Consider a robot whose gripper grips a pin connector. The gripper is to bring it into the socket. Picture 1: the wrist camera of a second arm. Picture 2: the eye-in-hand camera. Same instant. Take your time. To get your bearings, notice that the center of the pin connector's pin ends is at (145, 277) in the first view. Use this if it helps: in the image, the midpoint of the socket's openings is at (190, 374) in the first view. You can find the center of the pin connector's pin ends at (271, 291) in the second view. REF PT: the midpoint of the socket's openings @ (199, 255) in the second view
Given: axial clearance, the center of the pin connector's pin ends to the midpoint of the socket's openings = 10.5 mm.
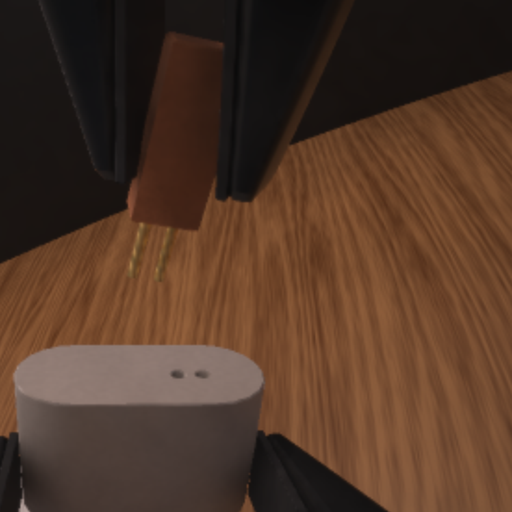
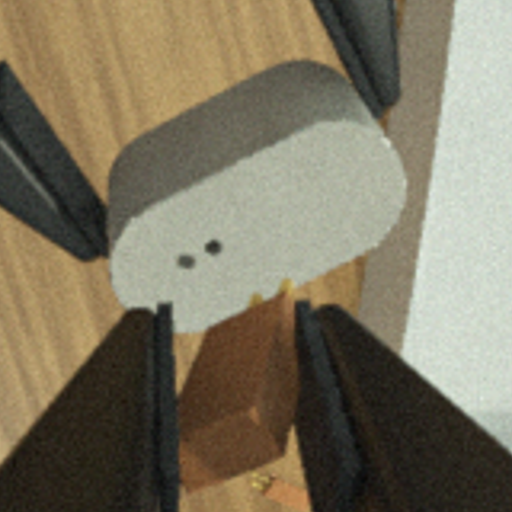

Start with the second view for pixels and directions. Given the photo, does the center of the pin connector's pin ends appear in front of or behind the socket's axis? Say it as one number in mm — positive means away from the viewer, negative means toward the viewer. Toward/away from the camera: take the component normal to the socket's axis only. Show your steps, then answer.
The second view: tip at (271, 291), socket at (199, 255)
The first view: tip at (145, 277), socket at (190, 374)
Let g be the gap along the axis, d the offset away from the second view's camera, and s the offset to the right in the second view
s ≈ 4.8 mm
In the second view it looks 3.5 mm out along the axis: 0.48 g + 0.88 d - 0.05 s = 3.5
In the first view it looks 8.7 mm out along the axis: 0.88 g + 0.48 d + 0.04 s = 8.7
Solving: g = 10.5 mm, d = -1.5 mm
Answer: -1.5

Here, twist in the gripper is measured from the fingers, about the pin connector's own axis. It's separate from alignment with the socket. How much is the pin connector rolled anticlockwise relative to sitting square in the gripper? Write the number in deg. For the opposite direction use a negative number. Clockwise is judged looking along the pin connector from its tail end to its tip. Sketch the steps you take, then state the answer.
Across its tip, its midline runs from (268, 286) to (274, 296)
Square in the fingers, that would run from (271, 285) to (271, 297)
So it's rolled about 31° anticlockwise
Answer: 31

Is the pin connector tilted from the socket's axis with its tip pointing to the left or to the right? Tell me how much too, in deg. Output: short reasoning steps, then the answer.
Tip at (271, 291)
20 mm back along its center line: (227, 429)
If it were straight, that would be at (320, 465)
The difference has a component of 83.3 px to the left
At about 17.74 px/mm, that's 83.3 / 17.74 = 4.7 mm
Its tail end leans asin(4.7 / 20) = 14° that way, so its tip points to the right
Answer: 14° right

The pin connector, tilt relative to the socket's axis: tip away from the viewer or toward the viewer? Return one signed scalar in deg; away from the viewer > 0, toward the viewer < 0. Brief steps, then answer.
Tip at (271, 291)
20 mm back along its center line: (227, 429)
If it were straight, that would be at (320, 465)
The difference has a component of 46.4 px toward the viewer
At about 13.59 px/mm, that's 46.4 / 13.59 = 3.4 mm
Its tail end leans asin(3.4 / 20) = 10° that way, so its tip points away from the viewer
Answer: 10
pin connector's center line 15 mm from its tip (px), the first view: (185, 129)
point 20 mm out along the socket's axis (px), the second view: (225, 397)
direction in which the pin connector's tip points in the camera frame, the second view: [0.26, -0.31, 0.92]
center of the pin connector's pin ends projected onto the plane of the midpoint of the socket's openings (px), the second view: (252, 226)
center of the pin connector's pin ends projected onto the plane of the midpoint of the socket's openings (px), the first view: (142, 374)

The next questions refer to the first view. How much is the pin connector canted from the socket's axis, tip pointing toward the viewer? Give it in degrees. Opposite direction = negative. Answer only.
-12

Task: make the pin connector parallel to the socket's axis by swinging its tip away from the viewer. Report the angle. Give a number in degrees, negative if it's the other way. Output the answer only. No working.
-12
